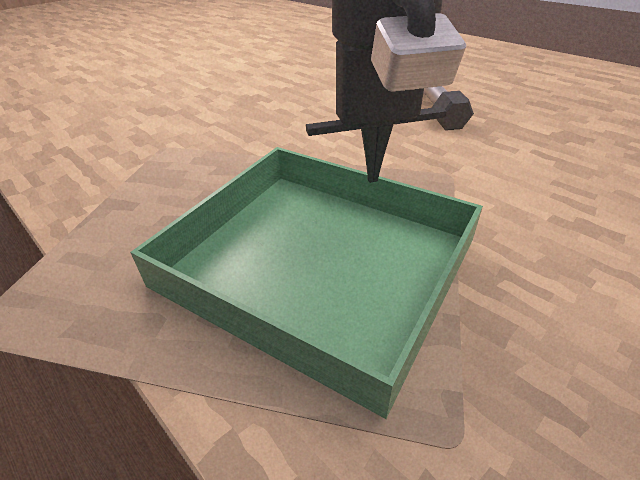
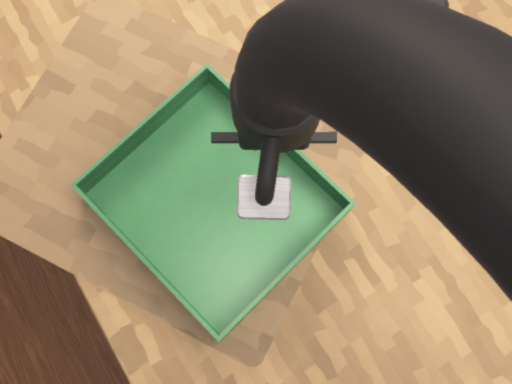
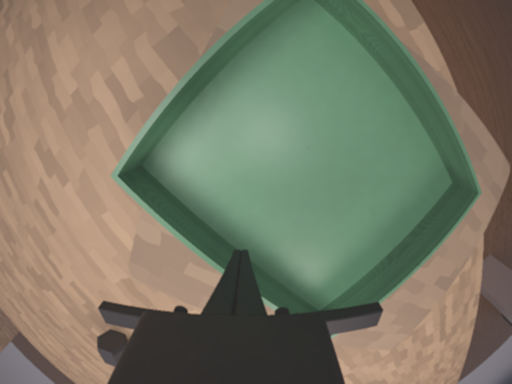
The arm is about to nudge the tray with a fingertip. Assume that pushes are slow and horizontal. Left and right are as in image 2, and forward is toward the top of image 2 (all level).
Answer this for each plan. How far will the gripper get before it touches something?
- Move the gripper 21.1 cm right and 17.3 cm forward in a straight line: All the way
